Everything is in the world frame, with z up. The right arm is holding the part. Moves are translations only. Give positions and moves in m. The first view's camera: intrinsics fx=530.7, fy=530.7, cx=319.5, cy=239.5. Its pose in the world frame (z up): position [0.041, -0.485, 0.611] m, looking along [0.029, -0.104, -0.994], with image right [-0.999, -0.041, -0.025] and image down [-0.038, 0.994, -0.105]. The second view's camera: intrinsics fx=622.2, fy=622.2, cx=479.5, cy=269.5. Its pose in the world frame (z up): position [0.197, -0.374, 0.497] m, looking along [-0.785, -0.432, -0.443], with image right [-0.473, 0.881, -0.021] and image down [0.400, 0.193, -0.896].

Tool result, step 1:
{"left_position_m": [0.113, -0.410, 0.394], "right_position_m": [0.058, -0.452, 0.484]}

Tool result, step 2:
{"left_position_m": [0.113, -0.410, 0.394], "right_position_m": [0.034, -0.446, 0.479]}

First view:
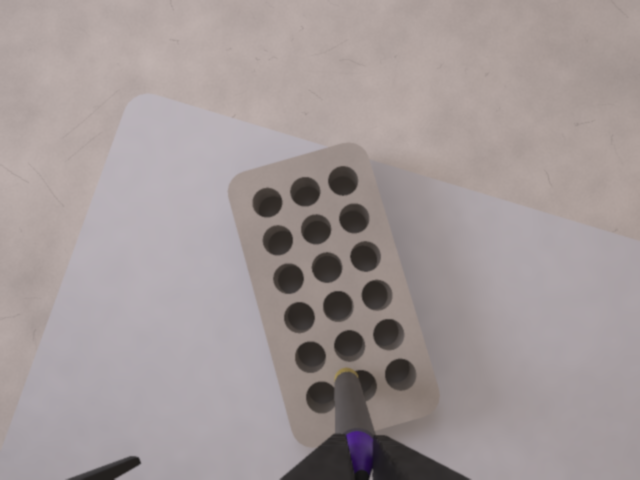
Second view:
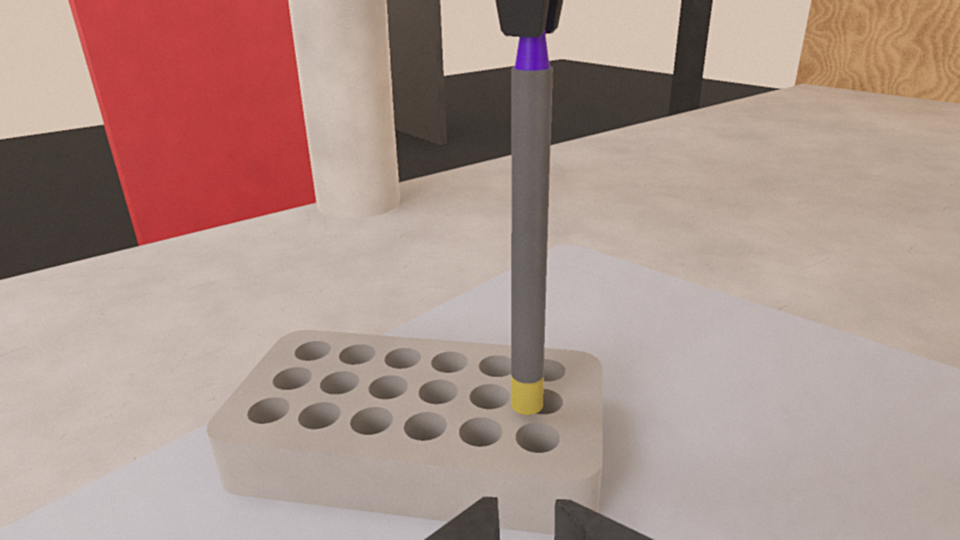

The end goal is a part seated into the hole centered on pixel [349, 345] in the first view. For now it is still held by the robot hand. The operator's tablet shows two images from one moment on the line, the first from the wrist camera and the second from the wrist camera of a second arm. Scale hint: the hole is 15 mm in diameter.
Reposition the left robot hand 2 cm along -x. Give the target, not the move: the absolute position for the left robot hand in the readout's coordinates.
[0.093, -0.410, 0.394]
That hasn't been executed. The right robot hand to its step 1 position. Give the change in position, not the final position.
[0.024, -0.006, 0.005]
